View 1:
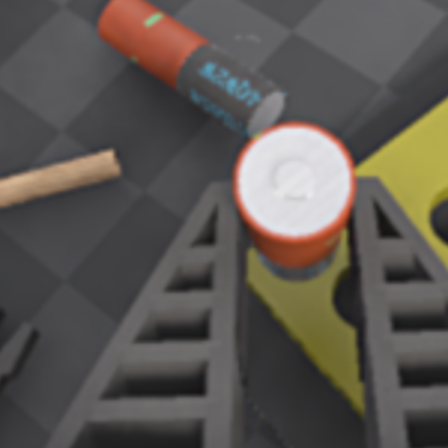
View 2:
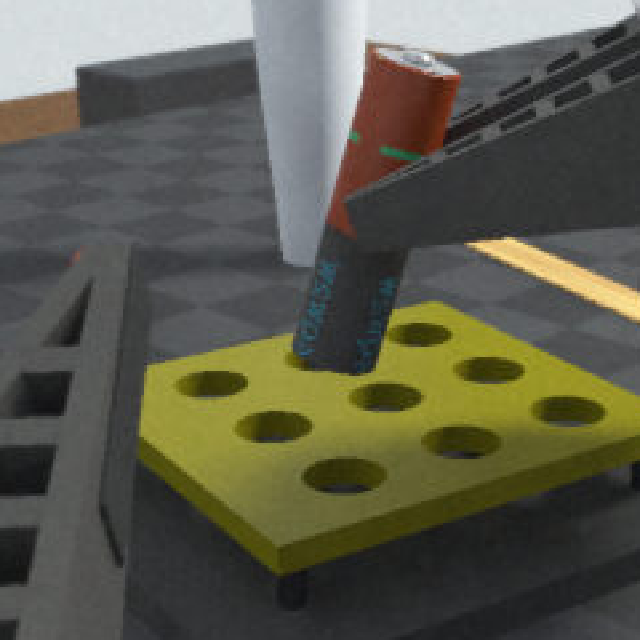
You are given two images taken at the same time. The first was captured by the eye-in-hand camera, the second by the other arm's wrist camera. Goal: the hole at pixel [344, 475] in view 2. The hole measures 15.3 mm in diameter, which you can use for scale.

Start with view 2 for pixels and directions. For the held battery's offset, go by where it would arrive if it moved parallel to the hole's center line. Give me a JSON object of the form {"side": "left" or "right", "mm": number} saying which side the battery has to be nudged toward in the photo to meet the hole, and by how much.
{"side": "right", "mm": 1.6}
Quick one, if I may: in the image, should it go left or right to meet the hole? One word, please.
right
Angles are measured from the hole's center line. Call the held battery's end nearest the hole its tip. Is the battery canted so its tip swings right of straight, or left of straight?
Left
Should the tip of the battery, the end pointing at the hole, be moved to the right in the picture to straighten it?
Yes
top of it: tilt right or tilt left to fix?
left
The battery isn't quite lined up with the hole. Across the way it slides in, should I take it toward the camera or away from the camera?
away
